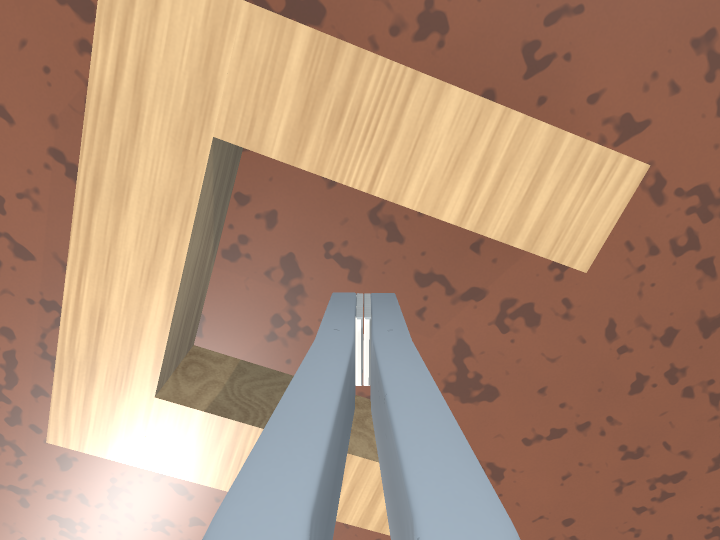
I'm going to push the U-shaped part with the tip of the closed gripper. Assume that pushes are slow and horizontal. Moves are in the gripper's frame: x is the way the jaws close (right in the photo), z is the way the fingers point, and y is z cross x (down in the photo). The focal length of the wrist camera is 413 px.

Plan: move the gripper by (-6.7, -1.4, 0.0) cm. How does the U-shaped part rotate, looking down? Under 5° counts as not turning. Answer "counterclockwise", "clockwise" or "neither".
neither
